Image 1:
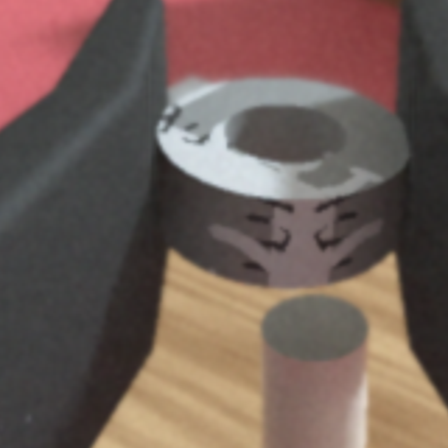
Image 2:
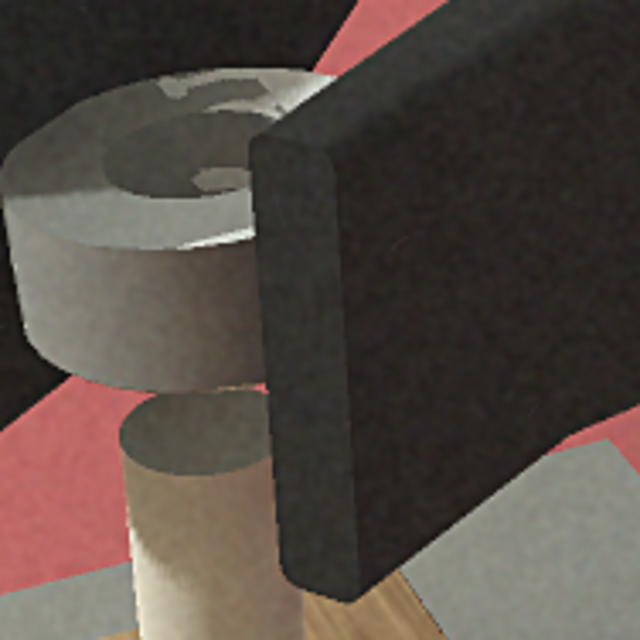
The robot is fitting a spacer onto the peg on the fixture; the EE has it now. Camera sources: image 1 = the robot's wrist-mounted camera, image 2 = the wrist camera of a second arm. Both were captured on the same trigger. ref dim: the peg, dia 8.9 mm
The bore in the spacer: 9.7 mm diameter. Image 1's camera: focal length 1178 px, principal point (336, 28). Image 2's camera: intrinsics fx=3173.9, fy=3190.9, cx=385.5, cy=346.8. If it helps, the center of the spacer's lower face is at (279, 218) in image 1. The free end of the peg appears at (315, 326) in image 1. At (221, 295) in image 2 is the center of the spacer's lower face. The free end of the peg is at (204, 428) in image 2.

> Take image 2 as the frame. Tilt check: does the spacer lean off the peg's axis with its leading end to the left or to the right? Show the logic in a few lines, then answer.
Leading end at (221, 295)
10 mm back along its center line: (194, 112)
If it were straight, that would be at (205, 114)
The difference has a component of 10.6 px to the left
At about 20.89 px/mm, that's 10.6 / 20.89 = 0.5 mm
Its upper end leans asin(0.5 / 10) = 3° that way, so its leading end points to the right
=> right

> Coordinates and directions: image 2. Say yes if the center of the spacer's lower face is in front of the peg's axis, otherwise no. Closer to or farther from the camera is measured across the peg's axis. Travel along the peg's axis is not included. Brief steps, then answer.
Image 2: leading end at (221, 295), peg at (204, 428)
Image 1: leading end at (279, 218), peg at (315, 326)
Let g be the gap along the axis, d the offset away from image 2's camera, and s the offset to the right in image 2
s ≈ 1.4 mm
In image 2 it looks 6.4 mm out along the axis: 0.85 g + 0.53 d = 6.4
In image 1 it looks 8.4 mm out along the axis: 0.79 g - 0.47 d - 0.39 s = 8.4
Solving: g = 9.5 mm, d = -3.1 mm
=> yes

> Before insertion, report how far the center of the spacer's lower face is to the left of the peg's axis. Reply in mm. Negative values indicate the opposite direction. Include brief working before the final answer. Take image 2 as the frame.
Leading end at (221, 295), peg at (204, 428)
Gap along the axis ≈ 9.5 mm
Pushed straight on, it lands at (235, 457)
Its miss has a component of 28.2 px to the right
Scale that way ≈ 19.48 px/mm
Offset = 28.2 / 19.48 = 1.4 mm
=> -1.4

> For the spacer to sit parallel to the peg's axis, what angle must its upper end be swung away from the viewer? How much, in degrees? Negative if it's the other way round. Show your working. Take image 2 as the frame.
If it were straight, the spacer would be seen about 60° from end-on
It's seen about 62° from end-on
Its upper end leans 62 - 60 = 2° away from the viewer, so its leading end points toward the viewer
=> -2
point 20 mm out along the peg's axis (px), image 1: (318, 109)
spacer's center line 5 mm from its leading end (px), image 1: (283, 164)
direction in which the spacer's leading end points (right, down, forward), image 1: [-0.08, 0.92, 0.39]
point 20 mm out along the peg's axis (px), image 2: (172, 79)
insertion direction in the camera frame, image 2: [0.05, 0.86, 0.51]
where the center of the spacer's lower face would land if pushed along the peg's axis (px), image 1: (279, 315)

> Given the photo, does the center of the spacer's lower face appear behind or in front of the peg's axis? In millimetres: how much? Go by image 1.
behind, 1.4 mm

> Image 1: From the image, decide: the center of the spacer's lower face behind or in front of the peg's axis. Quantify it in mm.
behind, 1.4 mm
